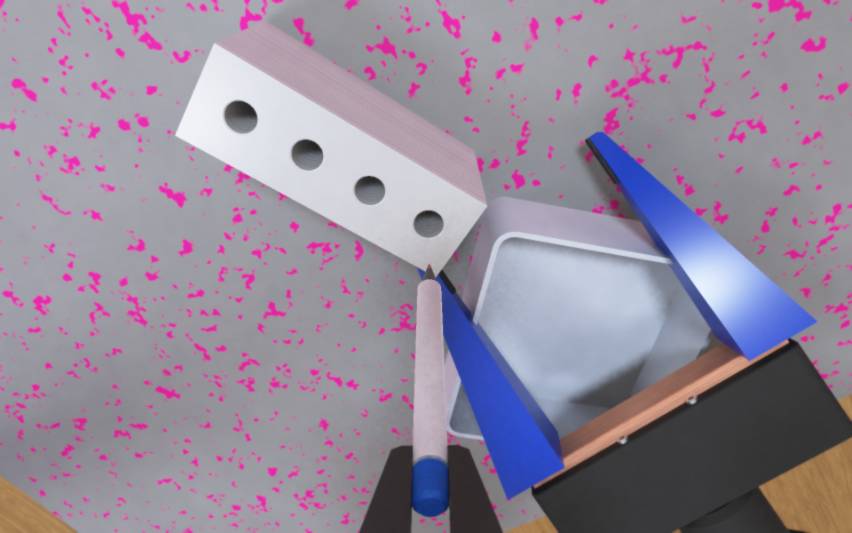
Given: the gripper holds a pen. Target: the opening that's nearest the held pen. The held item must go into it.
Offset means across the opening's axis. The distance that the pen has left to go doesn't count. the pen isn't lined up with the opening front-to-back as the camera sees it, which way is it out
back, away from the camera
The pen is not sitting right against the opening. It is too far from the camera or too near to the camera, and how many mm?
Too far from the camera, by 0.9 mm.
